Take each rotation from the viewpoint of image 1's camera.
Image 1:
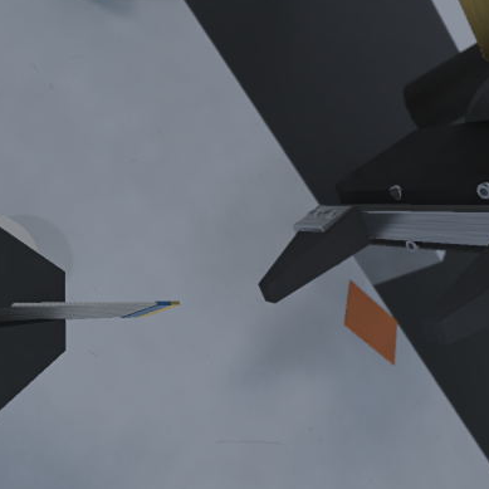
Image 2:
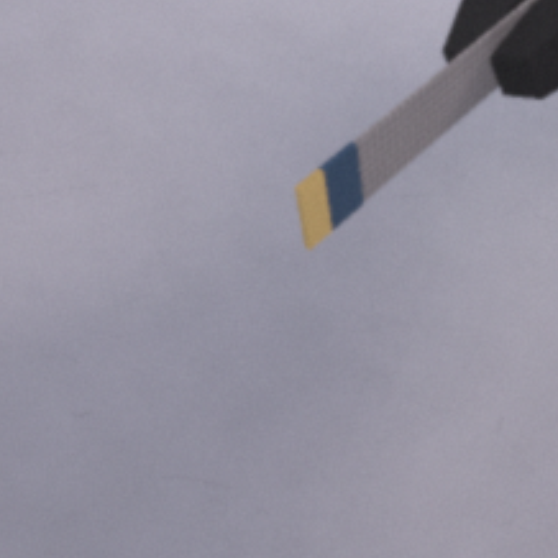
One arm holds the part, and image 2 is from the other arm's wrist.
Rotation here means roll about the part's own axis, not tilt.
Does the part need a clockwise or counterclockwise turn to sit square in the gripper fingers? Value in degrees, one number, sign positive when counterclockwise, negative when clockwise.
-17.7

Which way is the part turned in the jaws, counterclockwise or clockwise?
Counterclockwise

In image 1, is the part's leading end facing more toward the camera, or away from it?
Away
